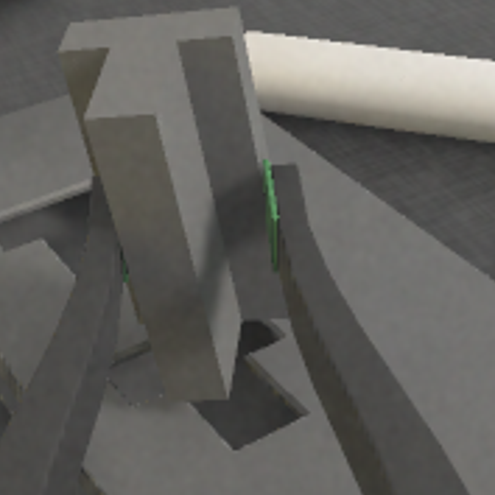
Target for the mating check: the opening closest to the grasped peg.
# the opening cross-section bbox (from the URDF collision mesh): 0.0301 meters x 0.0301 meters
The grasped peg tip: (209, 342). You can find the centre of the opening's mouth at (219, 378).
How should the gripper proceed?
Tilt the grasped peg's tail end 8 degrees right and 3 degrees away from the camera, pivoting on its leading end. Twist it 40 degrees counterclockwise, as seen from its tail end. Move the grasped peg 1.4 mm right and 2.2 mm towards the camera. Then slide it straight in.

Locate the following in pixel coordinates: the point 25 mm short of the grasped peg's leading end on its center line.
(180, 230)

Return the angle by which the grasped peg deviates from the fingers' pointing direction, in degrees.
87

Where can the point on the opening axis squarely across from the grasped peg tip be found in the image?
(217, 350)

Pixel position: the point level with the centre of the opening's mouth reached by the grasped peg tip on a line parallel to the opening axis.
(210, 370)
